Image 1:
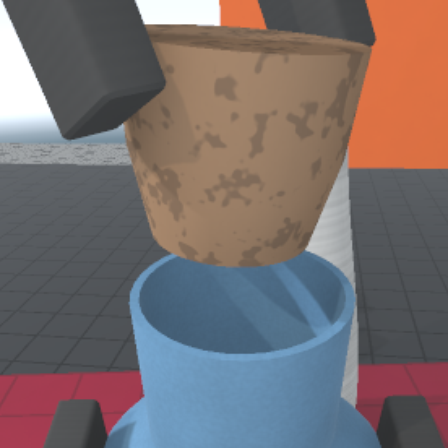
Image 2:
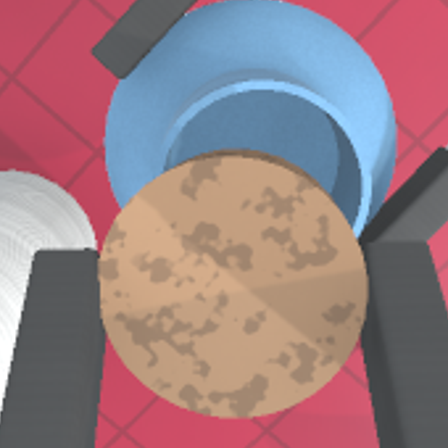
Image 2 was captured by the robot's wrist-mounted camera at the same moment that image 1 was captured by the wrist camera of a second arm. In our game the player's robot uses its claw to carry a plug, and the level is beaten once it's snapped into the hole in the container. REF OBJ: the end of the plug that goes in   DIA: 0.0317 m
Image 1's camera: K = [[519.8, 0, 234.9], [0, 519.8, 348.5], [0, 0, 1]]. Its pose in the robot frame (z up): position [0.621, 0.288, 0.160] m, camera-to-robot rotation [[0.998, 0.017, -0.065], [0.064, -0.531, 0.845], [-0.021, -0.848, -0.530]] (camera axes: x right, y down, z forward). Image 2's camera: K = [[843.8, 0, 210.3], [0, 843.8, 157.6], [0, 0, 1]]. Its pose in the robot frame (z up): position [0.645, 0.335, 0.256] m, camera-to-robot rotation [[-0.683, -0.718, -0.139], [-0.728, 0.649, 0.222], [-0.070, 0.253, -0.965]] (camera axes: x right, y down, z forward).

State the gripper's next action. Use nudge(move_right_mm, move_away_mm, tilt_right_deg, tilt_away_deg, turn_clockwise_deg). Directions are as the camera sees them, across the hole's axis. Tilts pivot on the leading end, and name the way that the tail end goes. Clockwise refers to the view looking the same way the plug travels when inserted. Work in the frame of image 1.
nudge(1.7, -6.7, -4, -2, 0)

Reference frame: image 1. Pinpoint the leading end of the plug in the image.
(231, 231)

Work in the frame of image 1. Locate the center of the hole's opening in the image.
(241, 290)

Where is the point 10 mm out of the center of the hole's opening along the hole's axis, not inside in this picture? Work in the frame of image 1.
(241, 232)

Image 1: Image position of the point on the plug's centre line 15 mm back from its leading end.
(237, 133)

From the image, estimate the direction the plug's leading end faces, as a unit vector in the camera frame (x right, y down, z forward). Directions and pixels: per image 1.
[-0.06, 0.81, 0.58]

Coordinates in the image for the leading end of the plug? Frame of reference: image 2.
(242, 236)

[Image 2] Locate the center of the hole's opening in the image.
(261, 189)

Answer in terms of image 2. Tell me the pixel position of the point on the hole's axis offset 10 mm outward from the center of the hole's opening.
(265, 203)

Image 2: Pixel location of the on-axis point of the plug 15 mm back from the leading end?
(236, 263)

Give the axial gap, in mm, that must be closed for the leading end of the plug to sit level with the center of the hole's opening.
6.9 mm

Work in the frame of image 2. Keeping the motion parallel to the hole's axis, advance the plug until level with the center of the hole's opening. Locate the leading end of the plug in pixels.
(240, 225)

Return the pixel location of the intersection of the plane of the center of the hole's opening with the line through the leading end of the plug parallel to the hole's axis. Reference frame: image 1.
(231, 269)

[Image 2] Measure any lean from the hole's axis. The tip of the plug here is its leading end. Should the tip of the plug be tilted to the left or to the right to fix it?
The tip should be tilted to the left.

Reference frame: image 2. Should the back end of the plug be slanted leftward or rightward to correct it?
It should be slanted rightward.
